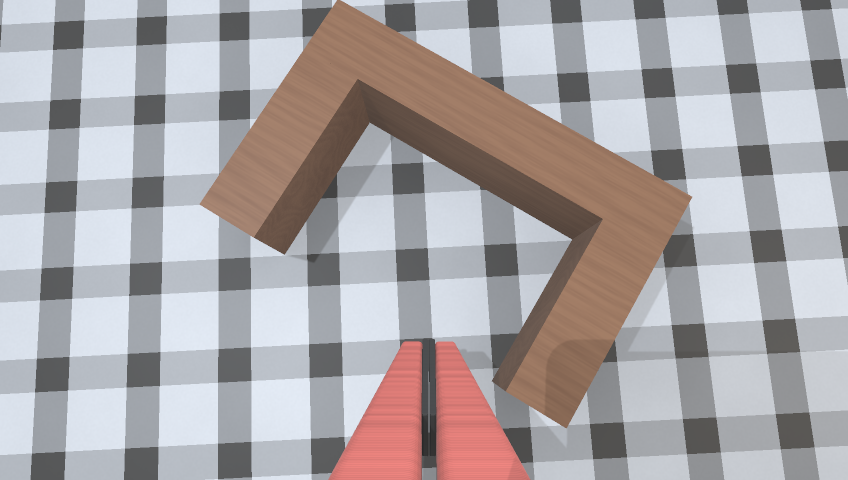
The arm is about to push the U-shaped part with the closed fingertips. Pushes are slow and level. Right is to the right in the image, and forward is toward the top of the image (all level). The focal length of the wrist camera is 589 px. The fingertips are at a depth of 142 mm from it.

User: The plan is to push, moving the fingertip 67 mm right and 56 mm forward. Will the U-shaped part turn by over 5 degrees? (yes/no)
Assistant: yes

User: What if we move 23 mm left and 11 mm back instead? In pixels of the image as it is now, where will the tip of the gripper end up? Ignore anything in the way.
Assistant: (331, 403)
